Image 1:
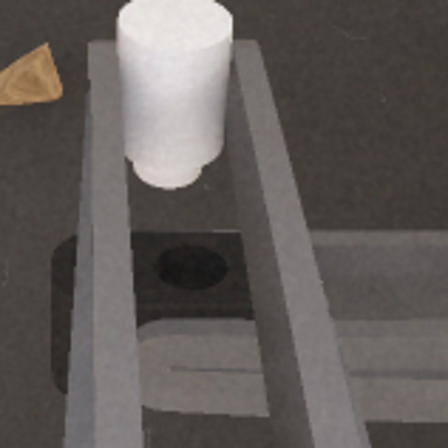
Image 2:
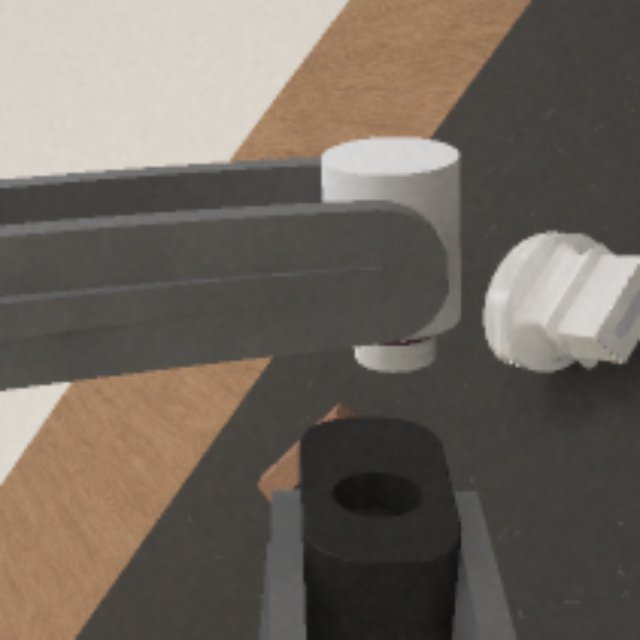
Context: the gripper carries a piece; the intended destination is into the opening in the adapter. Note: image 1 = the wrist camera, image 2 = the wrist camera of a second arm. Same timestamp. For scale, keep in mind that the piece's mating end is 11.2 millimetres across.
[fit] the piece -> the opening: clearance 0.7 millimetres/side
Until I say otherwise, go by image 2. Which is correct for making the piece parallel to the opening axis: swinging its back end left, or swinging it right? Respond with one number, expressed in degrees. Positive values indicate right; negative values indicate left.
4
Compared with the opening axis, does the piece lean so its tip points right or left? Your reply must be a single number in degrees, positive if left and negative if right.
-4
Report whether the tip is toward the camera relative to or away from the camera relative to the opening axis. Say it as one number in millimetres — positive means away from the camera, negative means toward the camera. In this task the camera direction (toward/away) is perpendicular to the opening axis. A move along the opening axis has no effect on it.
5
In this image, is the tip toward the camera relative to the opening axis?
No
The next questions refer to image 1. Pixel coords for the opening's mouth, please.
(191, 267)
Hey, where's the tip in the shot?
(167, 168)
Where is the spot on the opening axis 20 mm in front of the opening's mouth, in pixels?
(197, 170)
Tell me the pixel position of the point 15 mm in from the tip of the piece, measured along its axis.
(172, 92)
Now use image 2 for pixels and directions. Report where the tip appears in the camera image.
(395, 355)
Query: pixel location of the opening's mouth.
(377, 494)
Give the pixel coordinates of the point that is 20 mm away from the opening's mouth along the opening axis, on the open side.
(383, 362)
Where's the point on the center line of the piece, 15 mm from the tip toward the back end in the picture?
(393, 251)
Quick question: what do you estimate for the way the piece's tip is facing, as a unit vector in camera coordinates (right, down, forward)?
[0.06, 0.85, 0.52]
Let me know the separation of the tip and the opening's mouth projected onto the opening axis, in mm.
19 mm
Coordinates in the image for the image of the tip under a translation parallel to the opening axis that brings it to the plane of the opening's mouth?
(390, 477)
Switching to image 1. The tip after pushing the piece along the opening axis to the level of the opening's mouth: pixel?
(163, 259)
